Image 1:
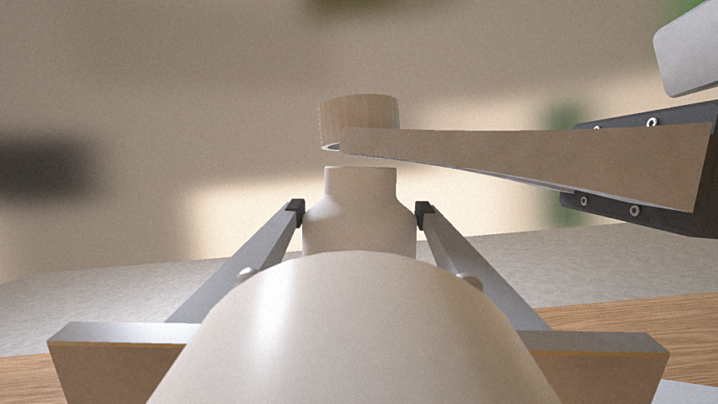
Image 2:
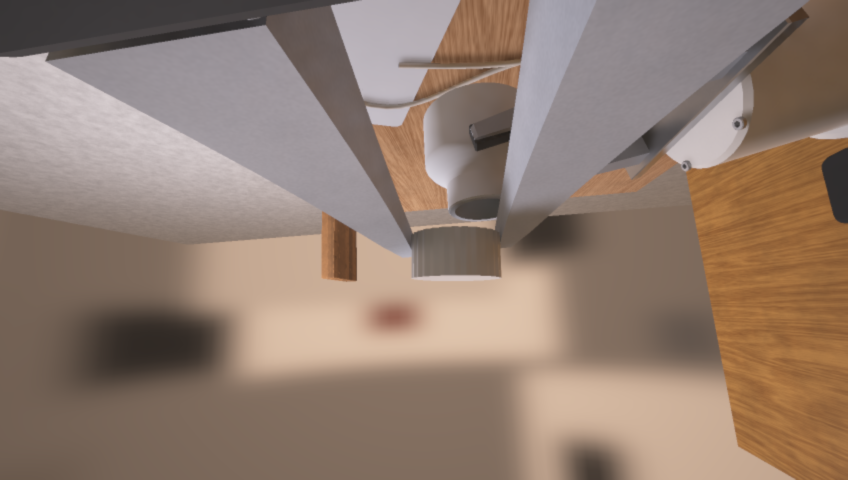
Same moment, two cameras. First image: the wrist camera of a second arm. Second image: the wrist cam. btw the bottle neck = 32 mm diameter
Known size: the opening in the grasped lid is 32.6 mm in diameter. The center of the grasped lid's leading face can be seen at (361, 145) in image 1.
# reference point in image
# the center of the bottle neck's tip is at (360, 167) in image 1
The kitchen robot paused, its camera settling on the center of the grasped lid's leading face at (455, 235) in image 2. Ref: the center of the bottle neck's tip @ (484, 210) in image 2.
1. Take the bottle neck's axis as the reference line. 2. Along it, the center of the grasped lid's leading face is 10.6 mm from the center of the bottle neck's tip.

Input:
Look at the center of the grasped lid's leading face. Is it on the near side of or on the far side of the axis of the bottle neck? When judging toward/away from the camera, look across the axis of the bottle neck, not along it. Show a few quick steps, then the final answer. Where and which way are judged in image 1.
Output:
Image 1: leading end at (361, 145), bottle neck at (360, 167)
Image 2: leading end at (455, 235), bottle neck at (484, 210)
Let g be the gap along the axis, d the offset away from image 1's camera, and s the offset to the right in image 1
s ≈ 0.0 mm
In image 1 it looks 10.5 mm out along the axis: 1.0 g - 0.01 d = 10.5
In image 2 it looks -13.6 mm across the axis (right is positive): -1.0 d + 0.06 s = -13.6
Solving: g = 10.6 mm, d = 13.6 mm
Answer: Far side
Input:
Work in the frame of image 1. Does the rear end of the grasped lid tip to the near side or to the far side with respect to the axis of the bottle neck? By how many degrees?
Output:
Far side, 3°
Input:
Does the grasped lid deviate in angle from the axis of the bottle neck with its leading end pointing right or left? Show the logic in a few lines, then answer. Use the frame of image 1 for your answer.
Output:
Leading end at (361, 145)
10 mm back along its center line: (359, 124)
If it were straight, that would be at (361, 124)
The difference has a component of 2.0 px left
At about 2.08 px/mm, that's 2.0 / 2.08 = 1.0 mm
Its rear end leans asin(1.0 / 10) = 6° that way, so its leading end points right
Answer: Right
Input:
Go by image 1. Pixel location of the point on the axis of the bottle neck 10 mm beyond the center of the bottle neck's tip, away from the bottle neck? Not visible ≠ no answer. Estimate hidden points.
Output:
(361, 144)
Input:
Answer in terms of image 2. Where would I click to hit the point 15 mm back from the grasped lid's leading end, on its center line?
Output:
(455, 269)
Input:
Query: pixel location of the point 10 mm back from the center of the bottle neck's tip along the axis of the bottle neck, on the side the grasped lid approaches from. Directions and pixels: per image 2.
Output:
(486, 231)
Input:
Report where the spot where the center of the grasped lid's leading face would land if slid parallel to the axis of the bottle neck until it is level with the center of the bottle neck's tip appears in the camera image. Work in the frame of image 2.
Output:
(453, 212)
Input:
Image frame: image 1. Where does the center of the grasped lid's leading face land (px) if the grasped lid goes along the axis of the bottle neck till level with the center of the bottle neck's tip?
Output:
(360, 167)
